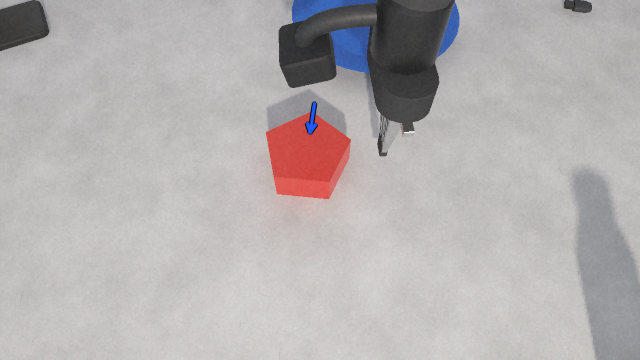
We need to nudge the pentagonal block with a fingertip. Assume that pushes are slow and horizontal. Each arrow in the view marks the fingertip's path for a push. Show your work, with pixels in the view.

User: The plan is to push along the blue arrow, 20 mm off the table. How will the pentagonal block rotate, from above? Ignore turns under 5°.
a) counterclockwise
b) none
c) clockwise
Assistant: Center of mass: (306, 157)
Path: (314, 103) to (310, 132)
The line of the push goes through the center of mass.
That leaves almost no lever to turn it.
Answer: b
